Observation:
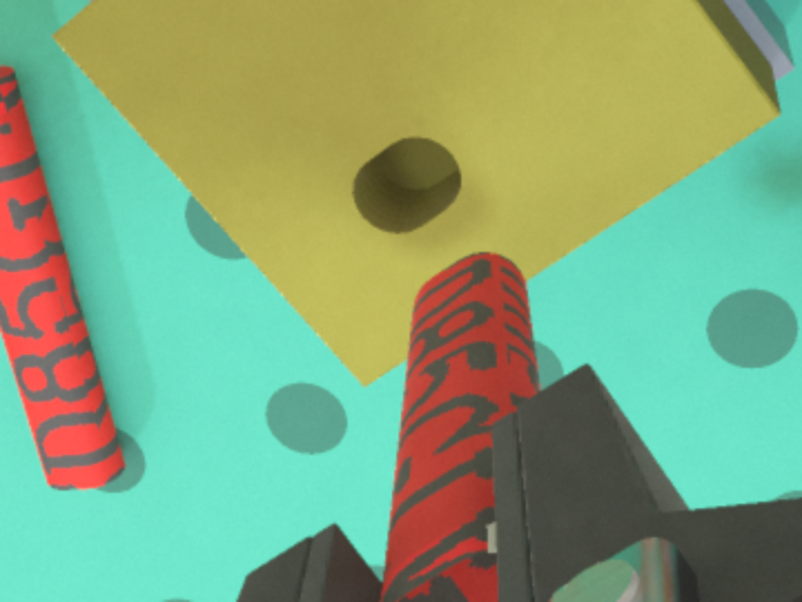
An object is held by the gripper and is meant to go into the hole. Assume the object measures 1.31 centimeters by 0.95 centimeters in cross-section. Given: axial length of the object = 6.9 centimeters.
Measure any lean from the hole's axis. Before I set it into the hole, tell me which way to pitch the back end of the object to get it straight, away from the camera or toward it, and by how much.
Away from the camera by 11°
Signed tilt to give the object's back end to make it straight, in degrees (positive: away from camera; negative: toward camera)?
+11°
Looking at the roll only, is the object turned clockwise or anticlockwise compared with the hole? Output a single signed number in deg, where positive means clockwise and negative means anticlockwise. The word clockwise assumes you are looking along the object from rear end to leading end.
4
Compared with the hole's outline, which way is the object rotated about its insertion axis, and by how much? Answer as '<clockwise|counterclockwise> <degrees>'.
clockwise 4
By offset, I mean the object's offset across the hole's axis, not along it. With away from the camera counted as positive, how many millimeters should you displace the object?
-1.3 mm
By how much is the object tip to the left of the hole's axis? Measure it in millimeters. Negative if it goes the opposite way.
-11.3
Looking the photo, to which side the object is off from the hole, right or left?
Right
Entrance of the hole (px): (406, 186)
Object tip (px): (470, 302)
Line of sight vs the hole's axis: 25°
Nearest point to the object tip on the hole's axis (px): (375, 258)
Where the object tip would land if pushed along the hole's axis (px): (491, 225)
